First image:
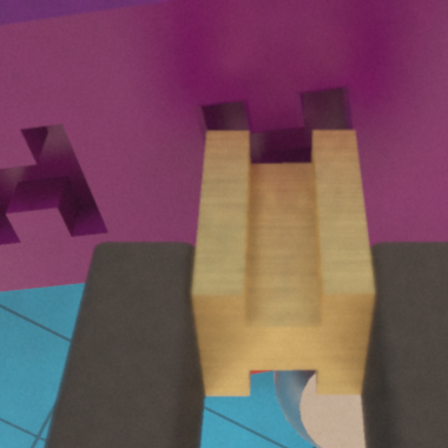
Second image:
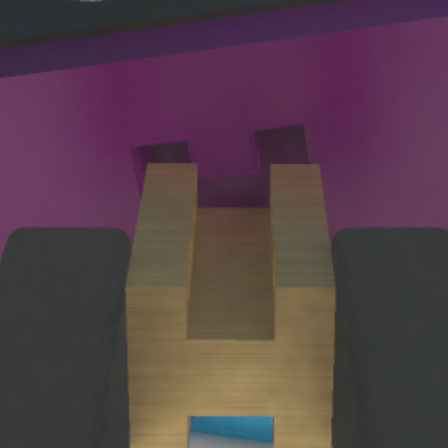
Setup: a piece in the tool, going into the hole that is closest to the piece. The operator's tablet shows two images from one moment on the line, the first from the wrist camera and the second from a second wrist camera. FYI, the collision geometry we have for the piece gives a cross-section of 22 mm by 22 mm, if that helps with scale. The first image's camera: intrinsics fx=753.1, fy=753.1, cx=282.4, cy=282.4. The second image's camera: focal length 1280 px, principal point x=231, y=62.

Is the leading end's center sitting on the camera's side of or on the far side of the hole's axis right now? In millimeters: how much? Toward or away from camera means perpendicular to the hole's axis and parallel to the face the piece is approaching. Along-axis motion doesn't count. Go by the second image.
0 mm
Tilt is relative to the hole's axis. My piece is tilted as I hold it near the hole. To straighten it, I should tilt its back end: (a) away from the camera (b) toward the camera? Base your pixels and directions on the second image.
a
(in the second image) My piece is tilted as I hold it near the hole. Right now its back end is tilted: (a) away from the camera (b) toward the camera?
b
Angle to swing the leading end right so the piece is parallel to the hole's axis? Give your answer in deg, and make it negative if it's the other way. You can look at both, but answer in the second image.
-1
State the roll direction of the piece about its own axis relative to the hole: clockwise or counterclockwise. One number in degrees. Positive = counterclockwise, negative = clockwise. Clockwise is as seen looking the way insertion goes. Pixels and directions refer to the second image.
-8
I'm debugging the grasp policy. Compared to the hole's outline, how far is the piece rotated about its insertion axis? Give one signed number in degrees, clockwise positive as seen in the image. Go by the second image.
8°
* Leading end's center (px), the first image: x=281, y=186
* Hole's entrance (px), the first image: x=281, y=158
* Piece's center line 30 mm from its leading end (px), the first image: x=283, y=336
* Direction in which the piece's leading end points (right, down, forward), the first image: [-0.01, -0.75, 0.66]
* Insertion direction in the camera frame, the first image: [0.00, -0.72, 0.69]
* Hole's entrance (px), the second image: x=232, y=212
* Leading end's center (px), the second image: x=233, y=240
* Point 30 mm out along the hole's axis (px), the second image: x=233, y=335
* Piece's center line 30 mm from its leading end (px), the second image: x=230, y=367
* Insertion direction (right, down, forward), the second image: [0.00, -0.36, 0.93]
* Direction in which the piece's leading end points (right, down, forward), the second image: [0.01, -0.33, 0.94]
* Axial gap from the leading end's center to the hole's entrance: 8 mm
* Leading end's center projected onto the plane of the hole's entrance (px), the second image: x=233, y=213
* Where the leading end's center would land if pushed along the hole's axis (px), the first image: x=281, y=157
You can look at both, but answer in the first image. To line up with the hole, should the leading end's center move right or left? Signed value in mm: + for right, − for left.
0
